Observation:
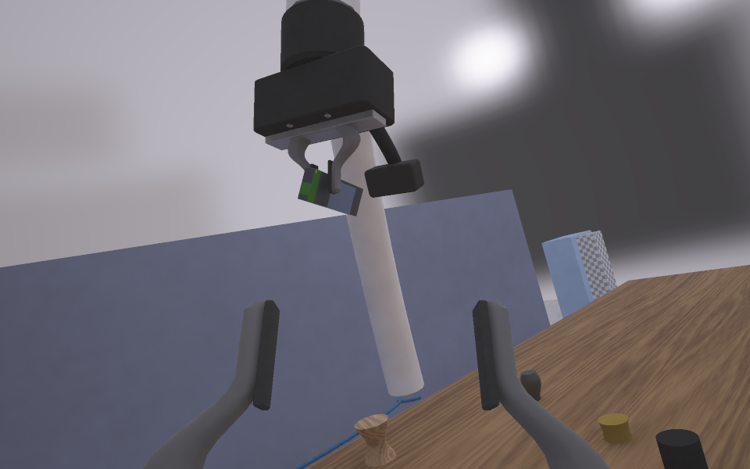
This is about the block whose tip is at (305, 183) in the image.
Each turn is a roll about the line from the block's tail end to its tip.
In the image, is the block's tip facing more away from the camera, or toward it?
toward

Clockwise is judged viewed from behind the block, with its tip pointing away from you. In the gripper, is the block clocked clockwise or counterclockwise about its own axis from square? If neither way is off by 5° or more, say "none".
counterclockwise

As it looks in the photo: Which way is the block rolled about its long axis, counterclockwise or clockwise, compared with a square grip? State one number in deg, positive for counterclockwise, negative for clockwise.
-18

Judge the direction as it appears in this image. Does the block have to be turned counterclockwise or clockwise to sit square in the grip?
counterclockwise
